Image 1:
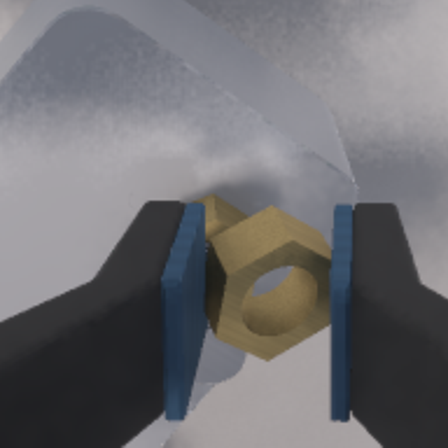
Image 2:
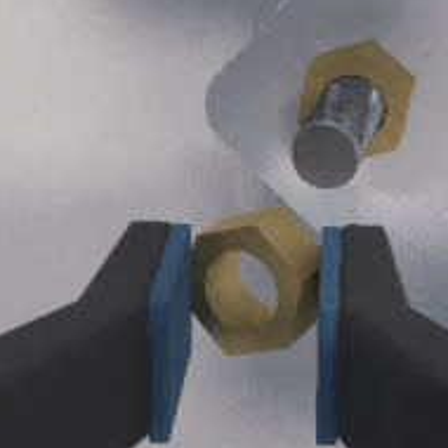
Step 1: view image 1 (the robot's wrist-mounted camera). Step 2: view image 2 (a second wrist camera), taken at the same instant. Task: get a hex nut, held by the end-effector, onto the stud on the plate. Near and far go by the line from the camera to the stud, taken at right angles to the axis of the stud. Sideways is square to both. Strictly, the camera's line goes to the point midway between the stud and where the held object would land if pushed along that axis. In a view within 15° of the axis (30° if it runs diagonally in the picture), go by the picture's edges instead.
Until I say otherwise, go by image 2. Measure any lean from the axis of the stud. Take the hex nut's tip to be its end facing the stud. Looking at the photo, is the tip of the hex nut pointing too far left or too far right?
It's pointing too far right.
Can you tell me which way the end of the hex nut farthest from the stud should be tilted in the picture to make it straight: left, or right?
Right
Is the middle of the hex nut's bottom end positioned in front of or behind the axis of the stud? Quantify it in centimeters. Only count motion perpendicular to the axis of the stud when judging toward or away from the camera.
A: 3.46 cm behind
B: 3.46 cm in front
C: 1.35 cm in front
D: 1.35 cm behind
D
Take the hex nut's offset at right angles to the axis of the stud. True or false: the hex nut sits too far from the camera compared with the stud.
True
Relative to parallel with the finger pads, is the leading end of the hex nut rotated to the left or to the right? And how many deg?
24° right
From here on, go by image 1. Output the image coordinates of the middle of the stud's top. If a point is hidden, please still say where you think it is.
(213, 356)
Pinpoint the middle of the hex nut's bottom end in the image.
(259, 263)
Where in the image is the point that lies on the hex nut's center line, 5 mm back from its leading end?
(274, 291)
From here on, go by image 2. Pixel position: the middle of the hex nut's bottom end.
(271, 268)
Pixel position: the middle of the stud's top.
(324, 156)
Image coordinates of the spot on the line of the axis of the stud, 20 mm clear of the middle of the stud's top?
(278, 234)
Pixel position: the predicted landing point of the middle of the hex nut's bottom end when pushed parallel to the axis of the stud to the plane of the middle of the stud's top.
(275, 261)
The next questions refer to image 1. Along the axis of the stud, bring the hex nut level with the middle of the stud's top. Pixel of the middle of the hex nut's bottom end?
(258, 254)
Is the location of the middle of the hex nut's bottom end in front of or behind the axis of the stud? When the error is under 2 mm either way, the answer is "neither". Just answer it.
In front
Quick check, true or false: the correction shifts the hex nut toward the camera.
False
